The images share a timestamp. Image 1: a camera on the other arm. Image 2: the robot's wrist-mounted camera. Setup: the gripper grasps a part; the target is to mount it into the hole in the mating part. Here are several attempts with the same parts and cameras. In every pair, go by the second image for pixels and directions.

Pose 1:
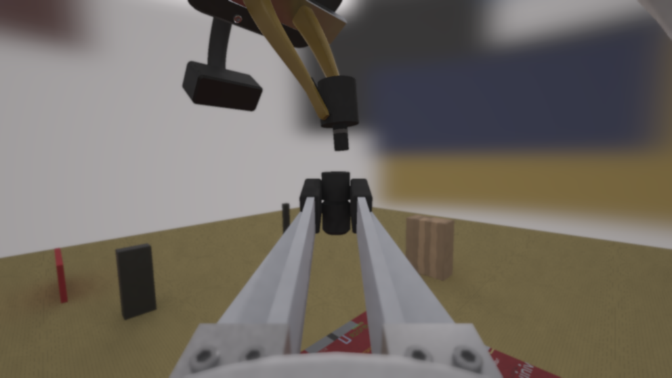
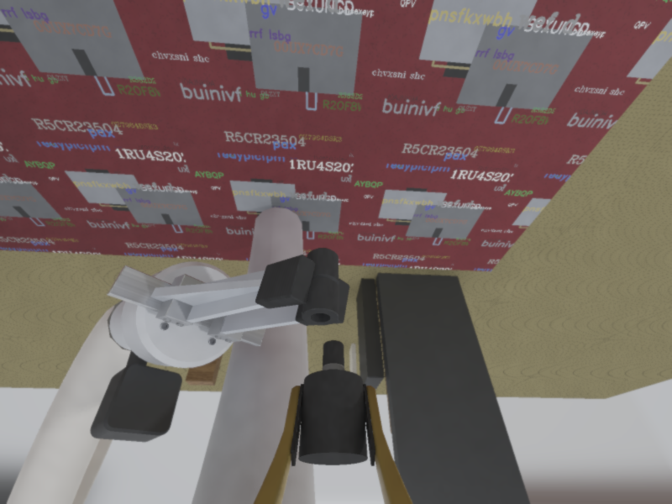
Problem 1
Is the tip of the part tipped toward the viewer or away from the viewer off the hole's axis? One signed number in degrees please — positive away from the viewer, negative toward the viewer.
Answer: 5

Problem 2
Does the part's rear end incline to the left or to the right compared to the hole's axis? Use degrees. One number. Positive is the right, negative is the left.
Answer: 0

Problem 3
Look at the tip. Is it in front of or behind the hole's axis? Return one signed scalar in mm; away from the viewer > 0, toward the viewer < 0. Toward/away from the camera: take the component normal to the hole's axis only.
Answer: -0.3

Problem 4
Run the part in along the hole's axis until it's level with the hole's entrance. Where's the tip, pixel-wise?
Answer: (333, 317)

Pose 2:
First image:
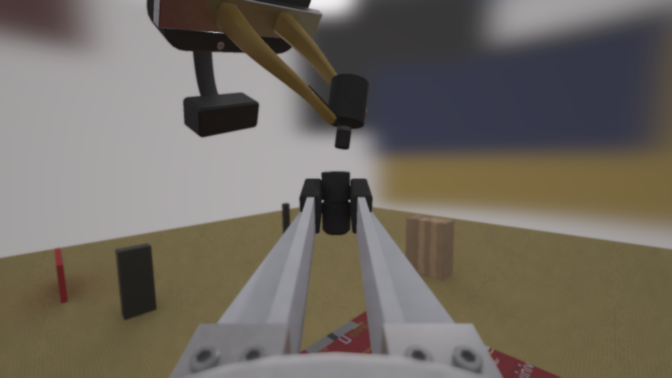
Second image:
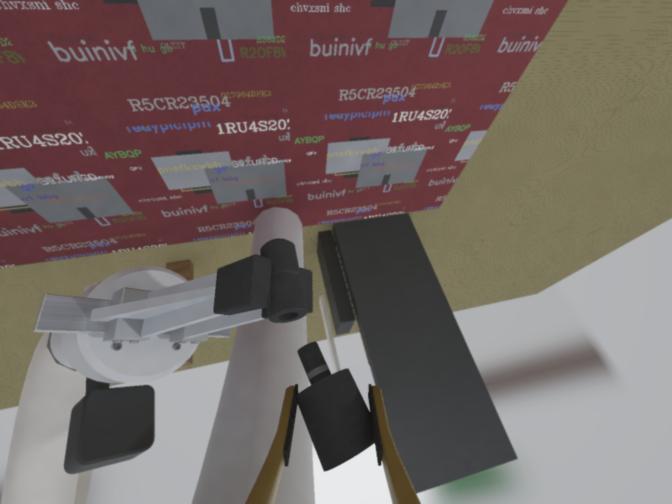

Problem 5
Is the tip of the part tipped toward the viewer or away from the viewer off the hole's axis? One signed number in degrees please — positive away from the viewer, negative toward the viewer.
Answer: 1

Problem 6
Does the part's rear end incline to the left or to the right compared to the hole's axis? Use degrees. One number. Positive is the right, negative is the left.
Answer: 13

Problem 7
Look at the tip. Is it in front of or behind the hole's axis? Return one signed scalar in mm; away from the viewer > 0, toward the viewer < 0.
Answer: 0.1

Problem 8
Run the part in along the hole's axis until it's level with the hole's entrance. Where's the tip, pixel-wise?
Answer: (301, 314)

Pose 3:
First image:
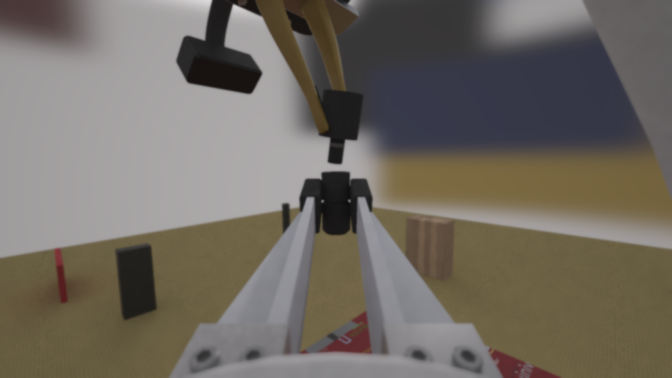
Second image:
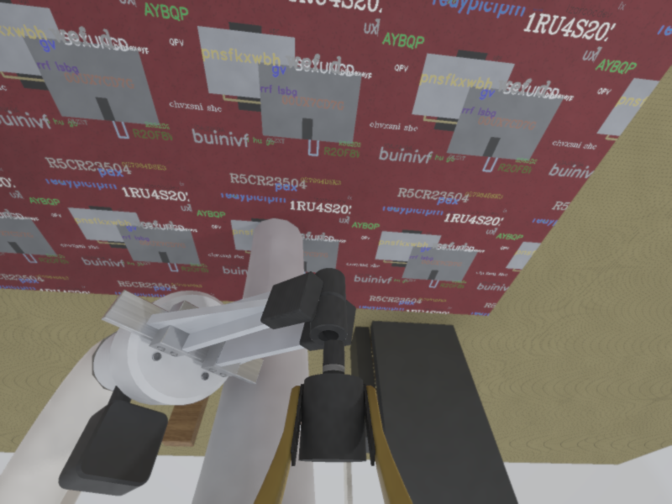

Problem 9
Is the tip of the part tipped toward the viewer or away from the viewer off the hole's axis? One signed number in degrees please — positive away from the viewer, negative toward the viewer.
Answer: -11

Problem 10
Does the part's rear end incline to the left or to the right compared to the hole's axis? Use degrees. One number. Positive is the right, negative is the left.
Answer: -1

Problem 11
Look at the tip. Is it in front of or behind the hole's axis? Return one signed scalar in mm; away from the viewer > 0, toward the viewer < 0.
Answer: -2.4

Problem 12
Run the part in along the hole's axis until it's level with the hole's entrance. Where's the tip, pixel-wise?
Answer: (333, 332)

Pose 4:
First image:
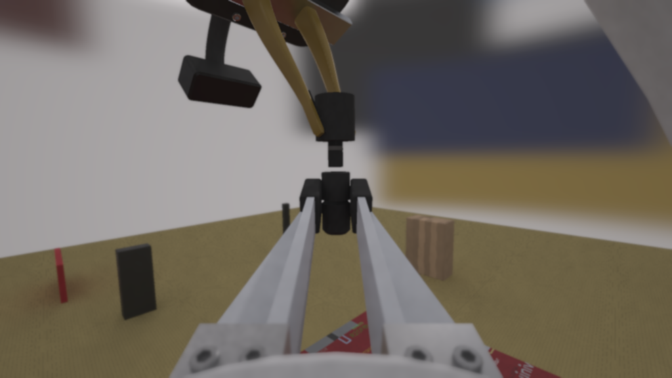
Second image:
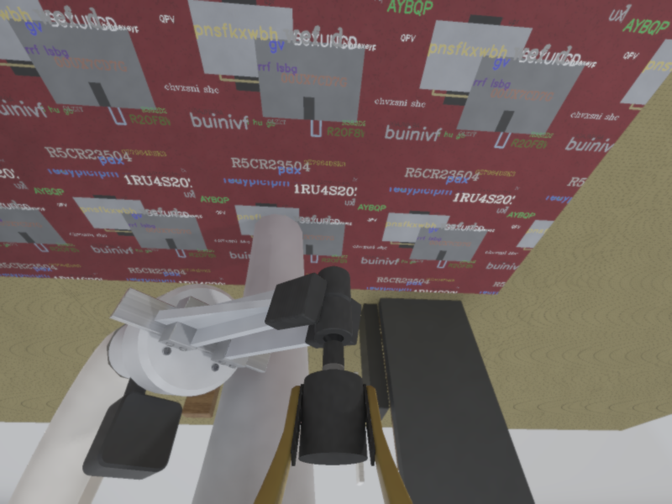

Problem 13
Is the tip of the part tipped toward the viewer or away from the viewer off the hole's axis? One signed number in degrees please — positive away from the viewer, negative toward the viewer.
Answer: 0

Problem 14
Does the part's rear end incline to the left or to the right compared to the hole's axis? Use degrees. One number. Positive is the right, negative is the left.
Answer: 0

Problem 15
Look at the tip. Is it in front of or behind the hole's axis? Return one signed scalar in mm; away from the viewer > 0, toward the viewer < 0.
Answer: 0.0

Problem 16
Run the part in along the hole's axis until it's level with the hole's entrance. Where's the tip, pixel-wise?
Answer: (333, 338)

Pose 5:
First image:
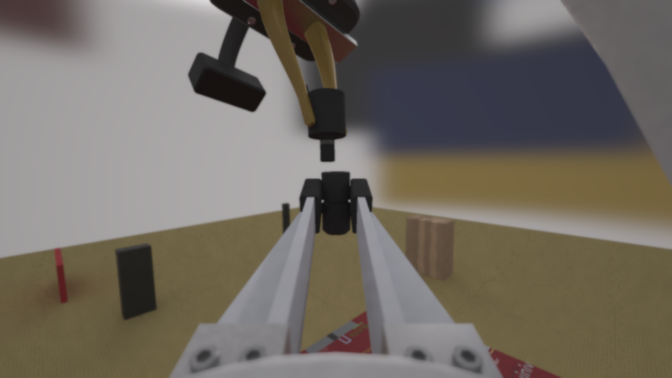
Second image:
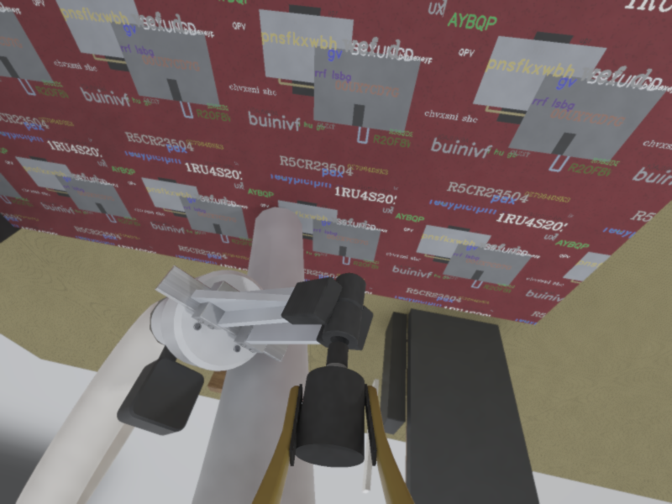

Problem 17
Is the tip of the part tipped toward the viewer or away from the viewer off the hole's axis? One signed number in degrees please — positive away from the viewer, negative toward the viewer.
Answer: 7

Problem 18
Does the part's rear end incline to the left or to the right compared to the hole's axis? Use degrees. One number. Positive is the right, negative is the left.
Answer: 5

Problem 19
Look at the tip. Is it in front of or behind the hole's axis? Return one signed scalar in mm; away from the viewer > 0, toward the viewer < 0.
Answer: -5.9

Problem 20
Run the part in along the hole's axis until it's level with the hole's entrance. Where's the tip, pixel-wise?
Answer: (340, 334)

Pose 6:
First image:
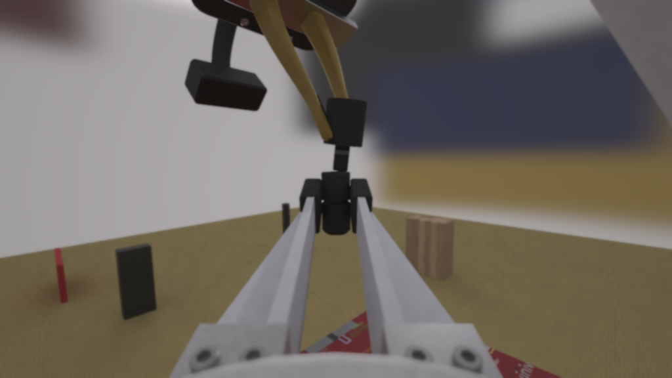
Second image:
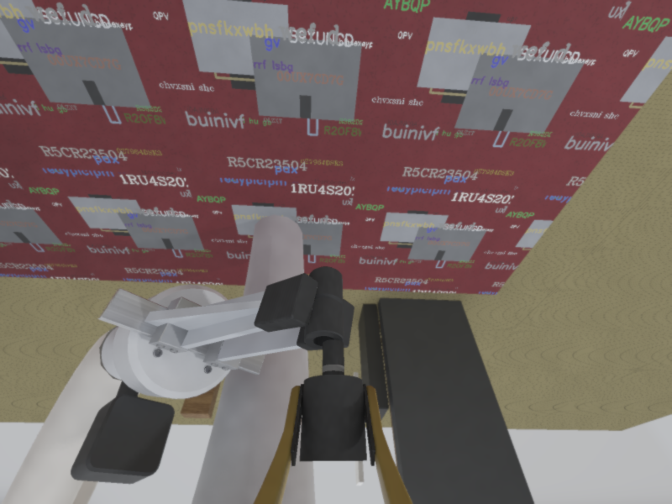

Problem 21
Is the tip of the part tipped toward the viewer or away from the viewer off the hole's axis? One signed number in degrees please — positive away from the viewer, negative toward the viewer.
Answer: -8

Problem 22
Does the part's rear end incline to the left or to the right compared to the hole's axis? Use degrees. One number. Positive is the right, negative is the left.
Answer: 0

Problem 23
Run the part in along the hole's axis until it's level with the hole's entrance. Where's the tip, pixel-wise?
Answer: (333, 341)
